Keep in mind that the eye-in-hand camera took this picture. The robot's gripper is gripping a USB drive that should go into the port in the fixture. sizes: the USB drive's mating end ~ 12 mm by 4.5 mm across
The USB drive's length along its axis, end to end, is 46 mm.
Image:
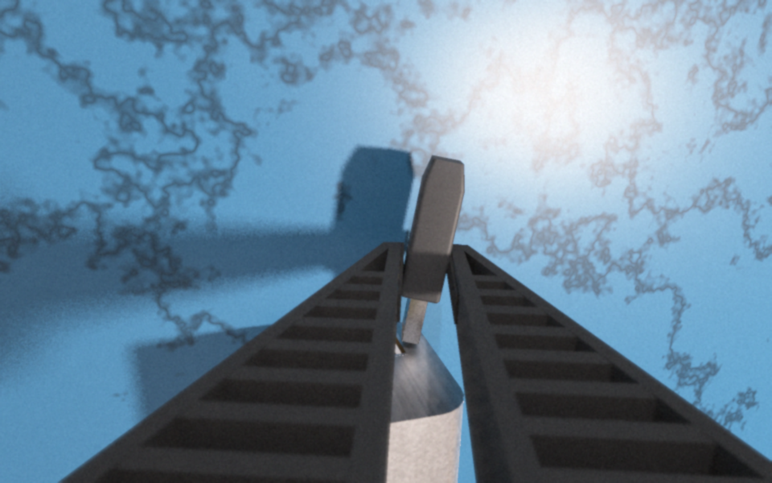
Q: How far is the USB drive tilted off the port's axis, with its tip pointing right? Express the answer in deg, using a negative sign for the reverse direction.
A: -9.5

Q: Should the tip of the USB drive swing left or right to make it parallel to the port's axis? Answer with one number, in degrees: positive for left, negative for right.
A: -9.5

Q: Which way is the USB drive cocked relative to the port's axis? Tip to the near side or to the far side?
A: near side

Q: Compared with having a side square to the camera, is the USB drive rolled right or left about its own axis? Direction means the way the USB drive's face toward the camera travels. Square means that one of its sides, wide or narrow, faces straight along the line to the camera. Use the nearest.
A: right

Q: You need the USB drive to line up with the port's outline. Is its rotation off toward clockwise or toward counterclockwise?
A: It's off toward clockwise.

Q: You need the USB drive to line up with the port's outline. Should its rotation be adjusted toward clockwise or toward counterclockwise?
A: It should be adjusted toward counterclockwise.

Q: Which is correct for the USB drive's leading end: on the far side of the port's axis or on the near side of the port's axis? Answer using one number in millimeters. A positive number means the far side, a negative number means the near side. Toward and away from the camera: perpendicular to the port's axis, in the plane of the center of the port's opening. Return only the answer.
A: +2

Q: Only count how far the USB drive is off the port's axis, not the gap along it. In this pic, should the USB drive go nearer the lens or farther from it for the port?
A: Nearer

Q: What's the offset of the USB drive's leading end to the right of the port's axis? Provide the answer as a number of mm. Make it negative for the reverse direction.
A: +5

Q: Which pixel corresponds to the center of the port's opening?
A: (390, 342)

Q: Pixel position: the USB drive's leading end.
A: (410, 333)

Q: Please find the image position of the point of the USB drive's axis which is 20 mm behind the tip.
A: (425, 262)

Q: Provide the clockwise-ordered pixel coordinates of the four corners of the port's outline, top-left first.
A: (375, 332), (392, 330), (406, 353), (388, 355)

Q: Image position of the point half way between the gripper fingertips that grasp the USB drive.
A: (425, 255)

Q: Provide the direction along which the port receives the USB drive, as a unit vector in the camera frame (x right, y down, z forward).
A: [-0.02, 0.95, 0.31]

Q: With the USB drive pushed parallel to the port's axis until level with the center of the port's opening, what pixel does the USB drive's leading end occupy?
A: (409, 339)

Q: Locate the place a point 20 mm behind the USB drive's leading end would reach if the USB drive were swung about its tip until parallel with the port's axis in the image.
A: (412, 262)
